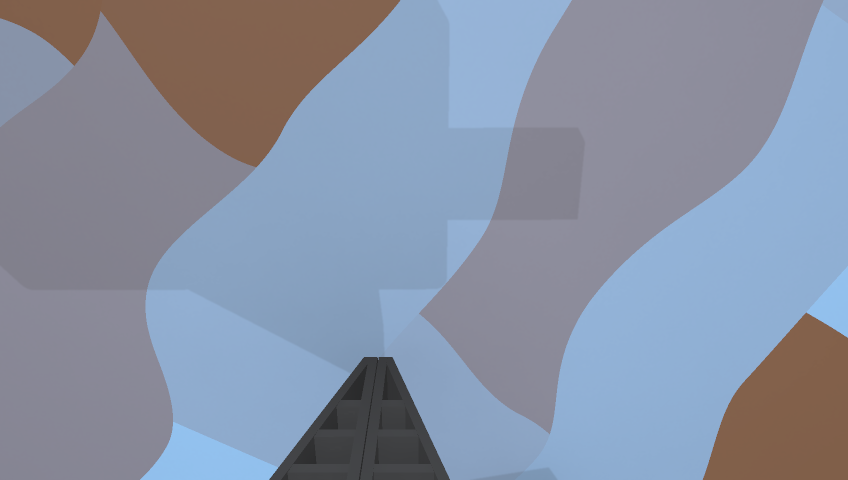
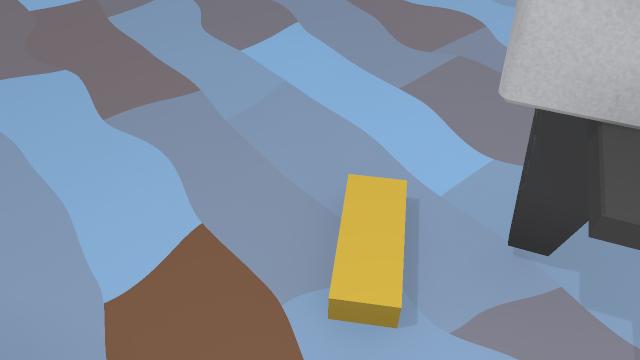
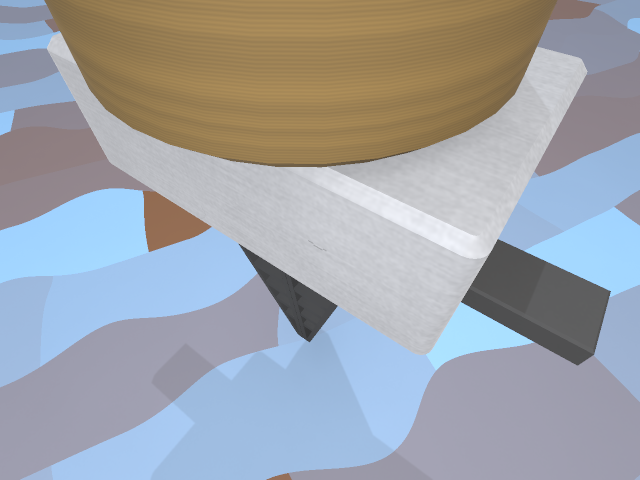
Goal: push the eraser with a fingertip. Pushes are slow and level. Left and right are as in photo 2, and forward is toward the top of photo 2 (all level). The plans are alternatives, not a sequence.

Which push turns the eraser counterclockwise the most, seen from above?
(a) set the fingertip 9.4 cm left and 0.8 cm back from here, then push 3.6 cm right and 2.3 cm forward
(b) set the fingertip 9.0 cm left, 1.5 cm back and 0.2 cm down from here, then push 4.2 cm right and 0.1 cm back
(b)

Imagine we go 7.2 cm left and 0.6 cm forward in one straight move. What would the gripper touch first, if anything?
The eraser

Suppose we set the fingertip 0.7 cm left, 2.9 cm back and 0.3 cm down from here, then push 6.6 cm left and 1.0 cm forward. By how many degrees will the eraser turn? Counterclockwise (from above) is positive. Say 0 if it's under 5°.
-52
